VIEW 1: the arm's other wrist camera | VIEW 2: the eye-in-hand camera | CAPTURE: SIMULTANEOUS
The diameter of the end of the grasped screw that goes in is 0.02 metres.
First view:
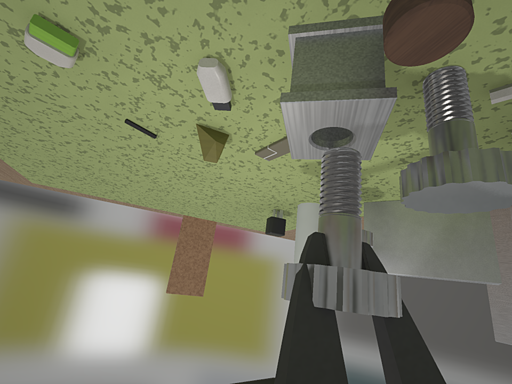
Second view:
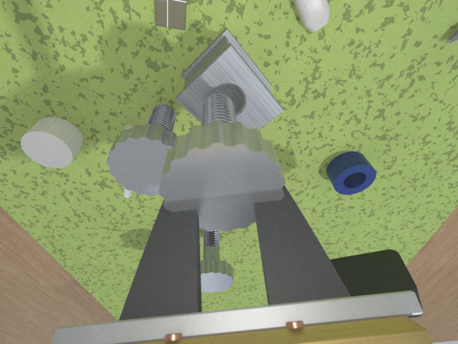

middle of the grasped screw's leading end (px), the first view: (341, 155)
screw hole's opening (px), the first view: (331, 139)
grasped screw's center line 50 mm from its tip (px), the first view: (338, 254)
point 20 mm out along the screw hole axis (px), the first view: (330, 175)
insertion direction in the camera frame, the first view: [0.13, -0.94, 0.32]
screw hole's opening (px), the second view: (227, 101)
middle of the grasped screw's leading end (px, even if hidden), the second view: (218, 108)
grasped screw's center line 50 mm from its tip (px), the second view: (221, 160)
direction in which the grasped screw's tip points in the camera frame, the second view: [-0.06, -0.66, 0.75]
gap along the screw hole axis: 7 mm
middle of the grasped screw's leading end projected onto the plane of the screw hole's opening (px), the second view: (217, 103)
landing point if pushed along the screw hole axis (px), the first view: (341, 143)

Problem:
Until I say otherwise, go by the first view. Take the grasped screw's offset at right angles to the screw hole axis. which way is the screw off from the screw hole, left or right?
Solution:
right

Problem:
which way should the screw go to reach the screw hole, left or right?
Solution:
left

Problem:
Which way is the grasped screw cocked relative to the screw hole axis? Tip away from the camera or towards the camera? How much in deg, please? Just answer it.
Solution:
0 deg

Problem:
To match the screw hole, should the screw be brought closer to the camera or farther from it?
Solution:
Closer

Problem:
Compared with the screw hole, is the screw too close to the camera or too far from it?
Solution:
Too far
